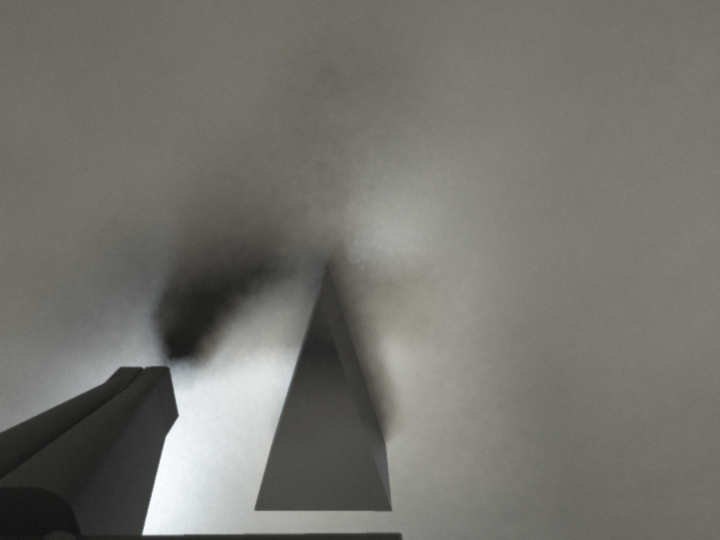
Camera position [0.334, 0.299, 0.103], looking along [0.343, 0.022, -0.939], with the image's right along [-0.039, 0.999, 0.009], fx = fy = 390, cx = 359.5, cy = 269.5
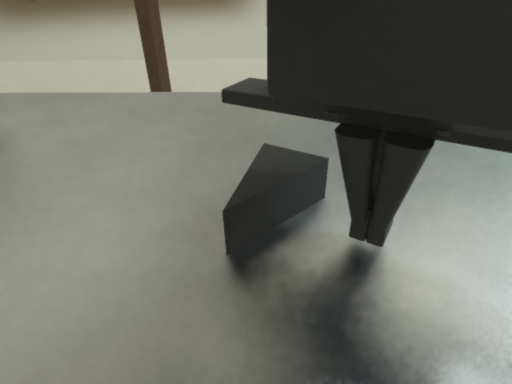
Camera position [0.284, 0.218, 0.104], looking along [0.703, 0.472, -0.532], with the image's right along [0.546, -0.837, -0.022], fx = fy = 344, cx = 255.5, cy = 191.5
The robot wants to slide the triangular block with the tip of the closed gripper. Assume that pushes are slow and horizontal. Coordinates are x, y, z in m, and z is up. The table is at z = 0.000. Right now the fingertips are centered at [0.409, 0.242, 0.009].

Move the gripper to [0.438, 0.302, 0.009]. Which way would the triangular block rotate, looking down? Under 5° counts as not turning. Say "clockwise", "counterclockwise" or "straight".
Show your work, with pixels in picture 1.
The push goes from [150, 391] to [353, 472].
In picture 1, it goes mostly right.
The center of mass is at [325, 417]. Projected to the push's height, it's at [326, 409].
The push's line passes below the center of mass.
Pushing right, below the center of mass, turns it counterclockwise.
Answer: counterclockwise

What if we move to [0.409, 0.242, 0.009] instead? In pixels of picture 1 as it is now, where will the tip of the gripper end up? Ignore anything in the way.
[150, 393]

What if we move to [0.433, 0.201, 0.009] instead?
[26, 453]
